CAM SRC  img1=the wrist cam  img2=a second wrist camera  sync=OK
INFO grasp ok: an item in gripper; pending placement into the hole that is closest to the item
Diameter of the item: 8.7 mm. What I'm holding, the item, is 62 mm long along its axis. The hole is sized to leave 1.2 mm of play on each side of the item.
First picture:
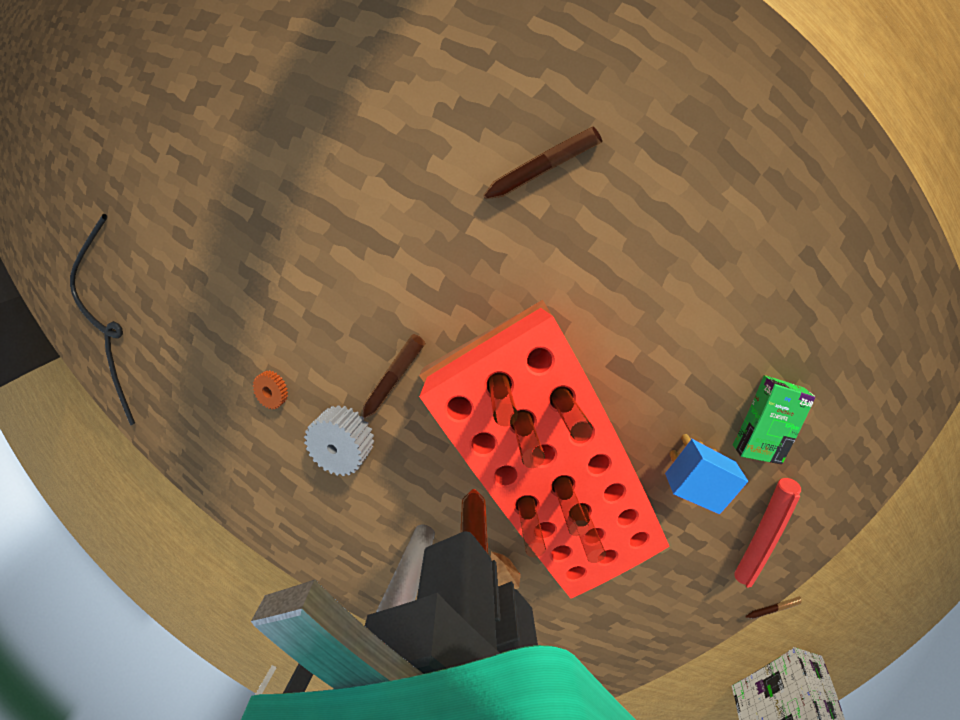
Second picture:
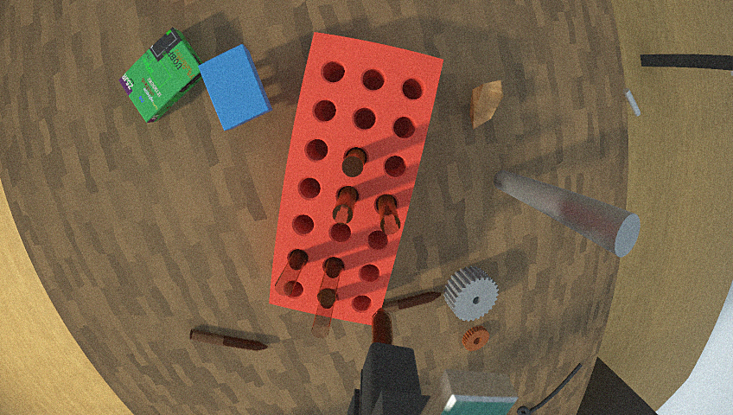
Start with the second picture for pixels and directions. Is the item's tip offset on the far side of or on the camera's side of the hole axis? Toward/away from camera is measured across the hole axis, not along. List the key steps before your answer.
The second picture: tip at (380, 309), hole at (369, 273)
The first picture: tip at (473, 491), hole at (483, 444)
Let g be the gap along the axis, d the offset away from the second picture's camera, and s the offset to the right in the second picture
s ≈ 5.2 mm
In the second picture it looks 16.8 mm out along the axis: 0.45 g + 0.89 d - 0.03 s = 16.8
In the first picture it looks 17.7 mm out along the axis: 0.44 g - 0.66 d + 0.6 s = 17.7
Solving: g = 35.1 mm, d = 1.3 mm
Final answer: Far side
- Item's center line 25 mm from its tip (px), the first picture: (473, 532)
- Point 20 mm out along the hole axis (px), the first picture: (484, 465)
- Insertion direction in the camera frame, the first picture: [0.00, -0.26, 0.97]
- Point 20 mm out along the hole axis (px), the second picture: (369, 291)
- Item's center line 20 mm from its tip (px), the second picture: (382, 335)
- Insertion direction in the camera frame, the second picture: [0.00, -0.26, 0.97]
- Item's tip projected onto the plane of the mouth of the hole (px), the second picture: (379, 275)
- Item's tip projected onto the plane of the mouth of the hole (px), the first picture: (473, 449)
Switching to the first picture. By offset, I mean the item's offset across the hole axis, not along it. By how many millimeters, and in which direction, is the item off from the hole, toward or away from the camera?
2.6 mm away from the camera
